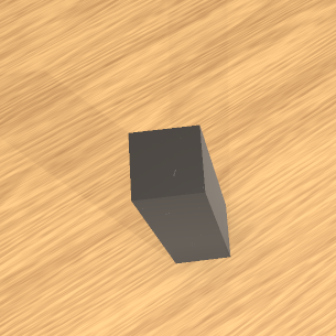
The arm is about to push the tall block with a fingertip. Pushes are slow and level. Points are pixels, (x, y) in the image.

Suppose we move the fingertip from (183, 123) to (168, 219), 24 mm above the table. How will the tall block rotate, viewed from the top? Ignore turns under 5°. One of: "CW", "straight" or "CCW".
CCW
